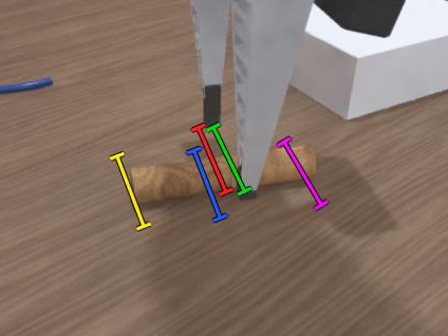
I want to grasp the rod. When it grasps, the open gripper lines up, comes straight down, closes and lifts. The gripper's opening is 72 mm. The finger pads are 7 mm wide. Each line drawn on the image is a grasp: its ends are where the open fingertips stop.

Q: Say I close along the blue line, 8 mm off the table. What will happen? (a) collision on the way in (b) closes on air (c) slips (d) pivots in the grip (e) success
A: e
